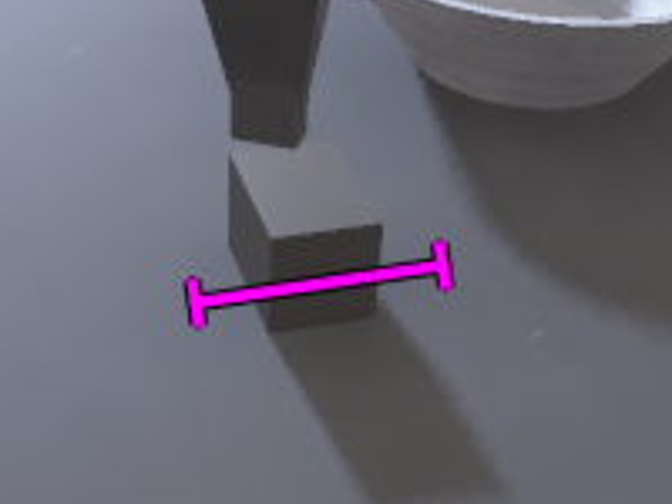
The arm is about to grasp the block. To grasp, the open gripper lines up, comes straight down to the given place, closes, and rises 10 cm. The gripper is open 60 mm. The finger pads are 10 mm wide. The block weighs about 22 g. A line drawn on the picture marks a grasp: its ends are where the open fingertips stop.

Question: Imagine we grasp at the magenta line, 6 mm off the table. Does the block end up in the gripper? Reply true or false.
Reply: true
